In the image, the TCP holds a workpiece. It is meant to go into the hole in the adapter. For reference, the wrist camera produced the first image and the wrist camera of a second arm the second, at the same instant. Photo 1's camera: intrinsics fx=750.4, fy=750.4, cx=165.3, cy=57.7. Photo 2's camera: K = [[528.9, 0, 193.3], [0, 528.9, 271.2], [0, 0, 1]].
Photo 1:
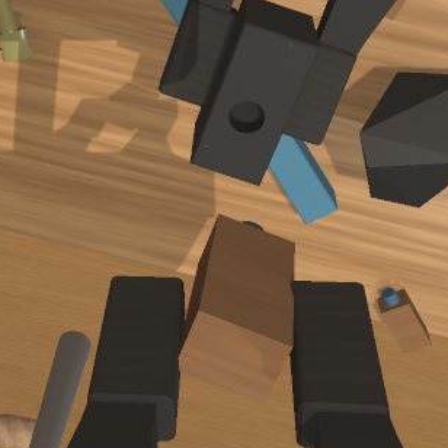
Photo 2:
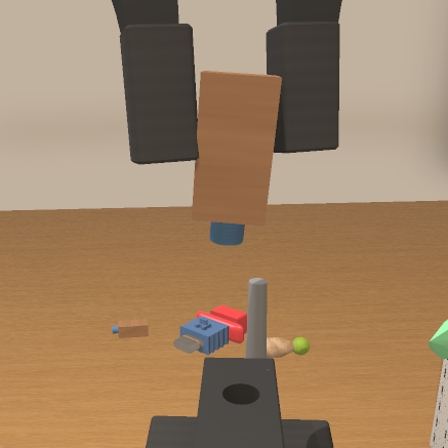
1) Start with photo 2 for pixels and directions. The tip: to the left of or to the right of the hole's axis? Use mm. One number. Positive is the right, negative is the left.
-2.8
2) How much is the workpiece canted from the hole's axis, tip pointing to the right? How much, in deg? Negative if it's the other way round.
-5
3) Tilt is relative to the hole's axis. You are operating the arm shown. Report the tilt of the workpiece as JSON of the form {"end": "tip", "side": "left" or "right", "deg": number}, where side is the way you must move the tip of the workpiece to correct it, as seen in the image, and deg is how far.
{"end": "tip", "side": "right", "deg": 5}
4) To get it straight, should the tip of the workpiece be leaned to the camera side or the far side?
Lean it 2° to the camera side.
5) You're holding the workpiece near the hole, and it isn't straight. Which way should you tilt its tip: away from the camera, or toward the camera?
toward
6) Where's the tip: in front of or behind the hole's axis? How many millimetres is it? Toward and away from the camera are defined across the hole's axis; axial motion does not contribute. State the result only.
7.7 mm behind
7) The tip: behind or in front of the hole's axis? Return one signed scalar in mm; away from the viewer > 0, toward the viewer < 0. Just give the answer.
7.7
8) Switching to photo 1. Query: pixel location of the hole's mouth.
(246, 117)
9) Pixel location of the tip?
(247, 236)
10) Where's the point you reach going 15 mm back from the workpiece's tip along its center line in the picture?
(240, 290)
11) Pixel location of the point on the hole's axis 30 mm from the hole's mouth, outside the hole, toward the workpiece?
(247, 198)
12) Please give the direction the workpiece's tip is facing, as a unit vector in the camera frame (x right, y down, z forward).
[0.17, -0.32, 0.93]
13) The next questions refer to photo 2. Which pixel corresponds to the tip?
(226, 240)
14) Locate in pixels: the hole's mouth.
(241, 393)
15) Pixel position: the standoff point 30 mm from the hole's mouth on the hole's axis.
(241, 248)
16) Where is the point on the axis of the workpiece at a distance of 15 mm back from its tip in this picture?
(233, 161)
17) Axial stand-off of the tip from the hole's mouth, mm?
29.1 mm
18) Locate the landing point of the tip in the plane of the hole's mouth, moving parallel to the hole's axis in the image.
(227, 372)
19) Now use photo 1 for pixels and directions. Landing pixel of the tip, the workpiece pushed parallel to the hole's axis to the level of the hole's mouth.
(247, 153)
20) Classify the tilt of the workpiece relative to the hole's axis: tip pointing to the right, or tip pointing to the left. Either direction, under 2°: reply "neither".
right
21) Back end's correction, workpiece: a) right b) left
a
